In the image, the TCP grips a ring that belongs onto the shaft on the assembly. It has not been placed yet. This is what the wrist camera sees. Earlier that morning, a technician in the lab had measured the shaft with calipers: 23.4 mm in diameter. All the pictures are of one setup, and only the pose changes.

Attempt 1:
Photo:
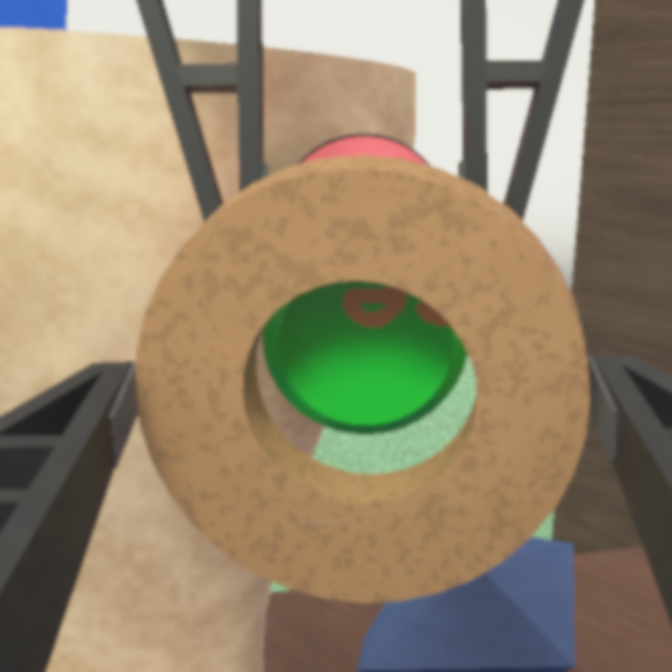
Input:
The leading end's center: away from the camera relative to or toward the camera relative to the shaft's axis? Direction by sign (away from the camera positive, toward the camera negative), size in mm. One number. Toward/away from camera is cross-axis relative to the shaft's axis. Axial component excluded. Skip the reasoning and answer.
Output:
+2
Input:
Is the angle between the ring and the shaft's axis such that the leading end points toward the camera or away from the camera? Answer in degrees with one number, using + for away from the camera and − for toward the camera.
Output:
+1

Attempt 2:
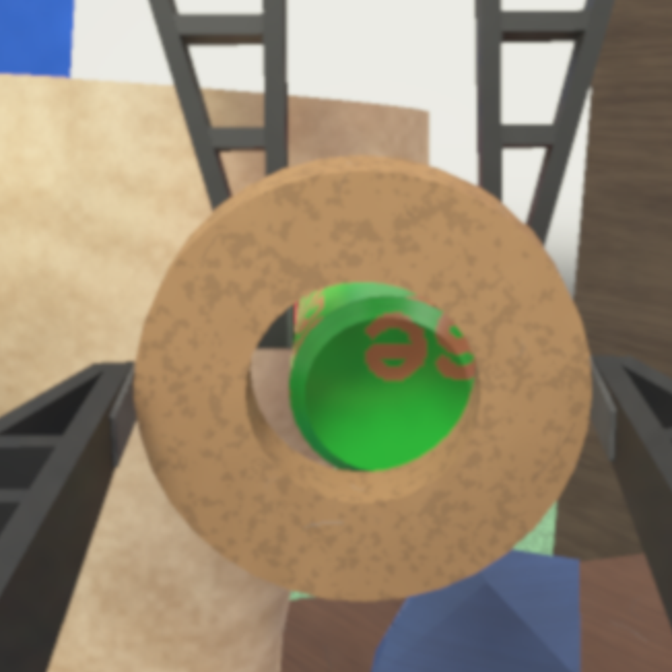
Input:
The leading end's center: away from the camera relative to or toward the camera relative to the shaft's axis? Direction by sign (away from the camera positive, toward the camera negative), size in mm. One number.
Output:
-7
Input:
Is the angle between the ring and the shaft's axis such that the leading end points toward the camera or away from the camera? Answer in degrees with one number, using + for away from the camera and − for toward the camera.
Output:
0

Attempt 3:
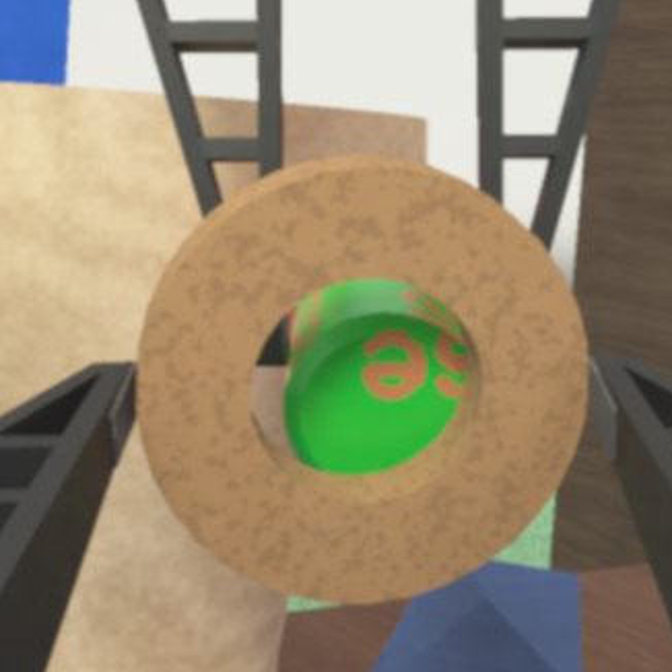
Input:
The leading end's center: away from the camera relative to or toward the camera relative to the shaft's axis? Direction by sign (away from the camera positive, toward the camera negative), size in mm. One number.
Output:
-7
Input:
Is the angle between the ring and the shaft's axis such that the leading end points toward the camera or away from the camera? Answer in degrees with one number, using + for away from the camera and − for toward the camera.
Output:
+2

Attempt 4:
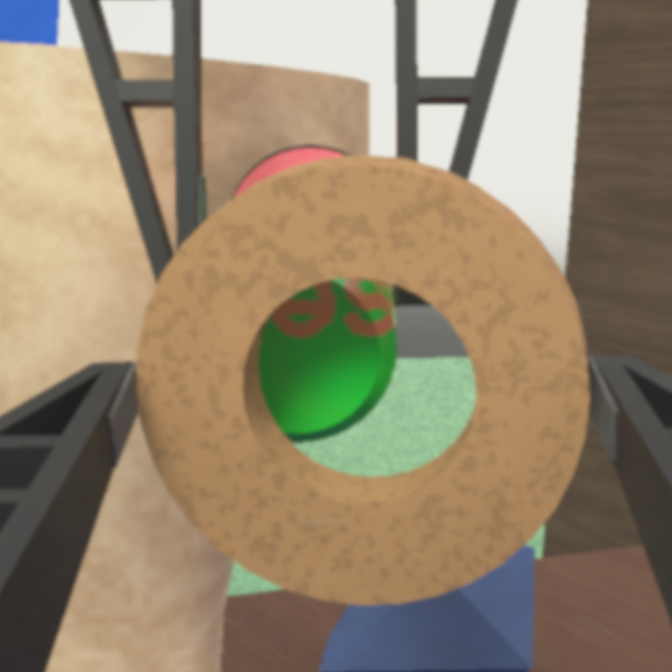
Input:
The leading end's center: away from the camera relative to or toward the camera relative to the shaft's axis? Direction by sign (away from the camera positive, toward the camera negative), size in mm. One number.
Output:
-1
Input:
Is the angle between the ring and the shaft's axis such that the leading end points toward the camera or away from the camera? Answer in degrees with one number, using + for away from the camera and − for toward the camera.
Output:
+3

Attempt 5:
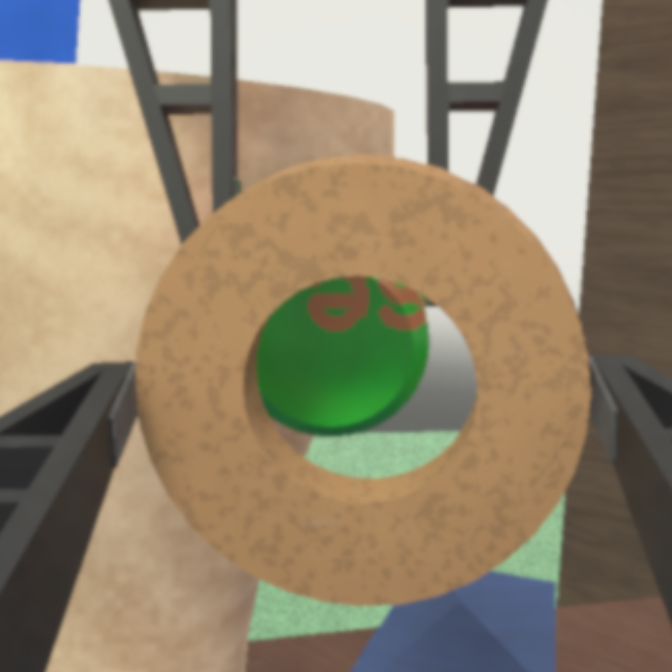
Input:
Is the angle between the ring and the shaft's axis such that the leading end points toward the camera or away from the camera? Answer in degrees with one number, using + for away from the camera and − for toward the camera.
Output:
+1

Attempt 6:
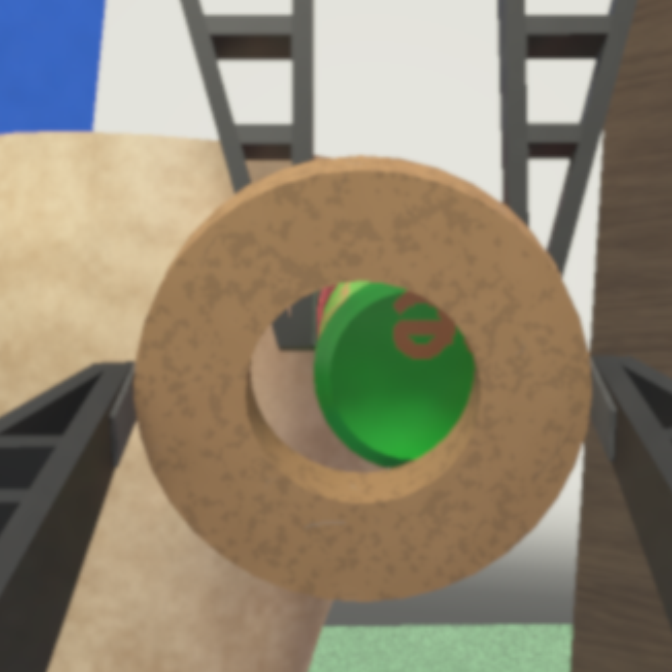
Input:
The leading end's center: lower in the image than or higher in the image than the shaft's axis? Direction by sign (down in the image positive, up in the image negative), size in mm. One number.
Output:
-2
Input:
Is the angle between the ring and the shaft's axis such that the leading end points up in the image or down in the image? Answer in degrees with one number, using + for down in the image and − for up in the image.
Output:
-10
